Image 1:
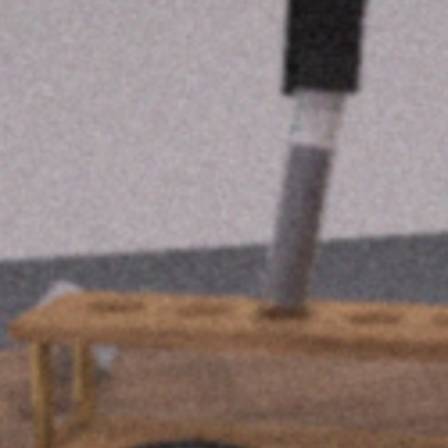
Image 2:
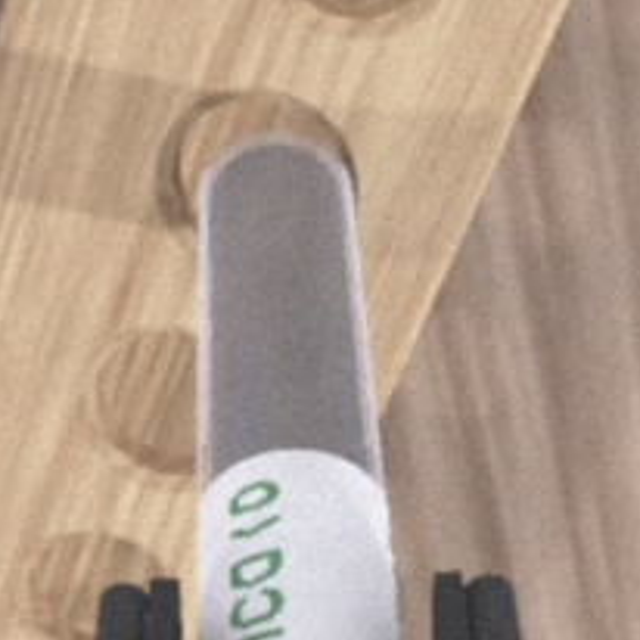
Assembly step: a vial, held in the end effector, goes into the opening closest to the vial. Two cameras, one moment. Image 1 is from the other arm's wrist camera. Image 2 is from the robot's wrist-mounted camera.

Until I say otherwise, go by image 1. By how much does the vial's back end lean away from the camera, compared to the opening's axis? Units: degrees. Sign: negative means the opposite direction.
10
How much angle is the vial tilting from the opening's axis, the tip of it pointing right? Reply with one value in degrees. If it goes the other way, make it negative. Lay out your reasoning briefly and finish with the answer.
Tip at (283, 305)
50 mm back along its center line: (317, 110)
If it were straight, that would be at (284, 105)
The difference has a component of 34.2 px right
At about 4.04 px/mm, that's 34.2 / 4.04 = 8.5 mm
Its back end leans asin(8.5 / 50) = 10° that way, so its tip points left
=> -10
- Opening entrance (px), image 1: (286, 312)
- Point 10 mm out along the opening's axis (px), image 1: (286, 274)
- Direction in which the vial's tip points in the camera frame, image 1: [-0.17, 0.98, 0.11]
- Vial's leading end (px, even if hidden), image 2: (274, 190)
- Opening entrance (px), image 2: (256, 188)
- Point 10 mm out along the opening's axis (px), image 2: (240, 233)
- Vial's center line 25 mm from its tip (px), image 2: (284, 379)
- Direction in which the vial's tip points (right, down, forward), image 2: [-0.06, -0.68, 0.73]
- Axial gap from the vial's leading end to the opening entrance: 1.5 mm
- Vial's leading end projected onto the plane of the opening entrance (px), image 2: (276, 184)
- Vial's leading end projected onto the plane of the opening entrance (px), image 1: (283, 311)
